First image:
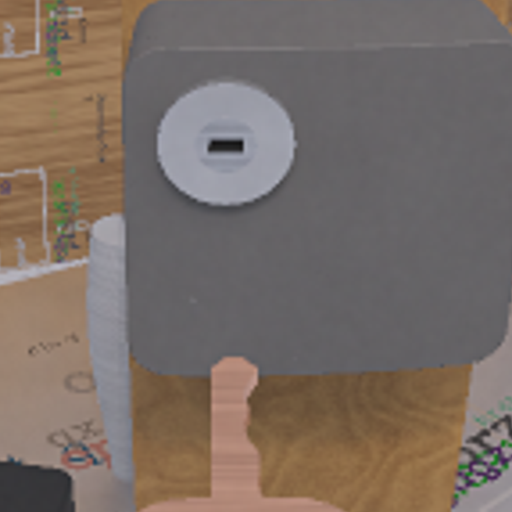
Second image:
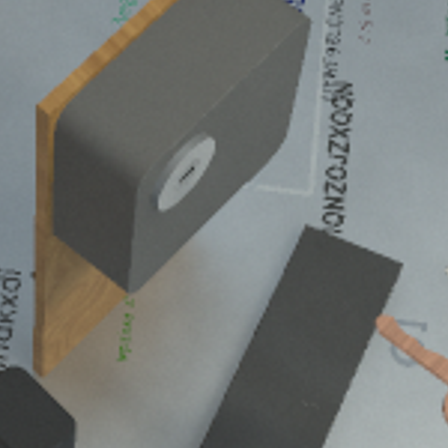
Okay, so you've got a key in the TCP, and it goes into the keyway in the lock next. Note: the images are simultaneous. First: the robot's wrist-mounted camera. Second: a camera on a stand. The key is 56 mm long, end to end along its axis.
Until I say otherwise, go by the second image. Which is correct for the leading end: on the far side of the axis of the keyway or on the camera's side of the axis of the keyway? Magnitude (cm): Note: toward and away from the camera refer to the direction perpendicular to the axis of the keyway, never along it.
0.02 cm to the camera's side
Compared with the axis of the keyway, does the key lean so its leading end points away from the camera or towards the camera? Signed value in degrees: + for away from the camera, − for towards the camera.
0
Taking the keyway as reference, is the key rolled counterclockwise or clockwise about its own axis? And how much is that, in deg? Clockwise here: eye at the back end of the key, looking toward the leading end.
Unclear from this view: somewhere between 21° clockwise and 9° counterclockwise. A closer look or another angle would help.
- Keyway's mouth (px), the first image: (226, 145)
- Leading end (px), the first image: (233, 363)
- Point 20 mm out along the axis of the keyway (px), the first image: (227, 191)
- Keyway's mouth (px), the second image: (186, 174)
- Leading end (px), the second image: (377, 318)
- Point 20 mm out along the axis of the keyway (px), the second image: (237, 212)
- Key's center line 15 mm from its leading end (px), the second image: (418, 349)
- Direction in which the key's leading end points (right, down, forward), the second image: [-0.73, -0.59, 0.34]
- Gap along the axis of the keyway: 7.35 cm
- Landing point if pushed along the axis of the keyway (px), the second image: (187, 173)
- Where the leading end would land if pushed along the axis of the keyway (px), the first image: (226, 144)
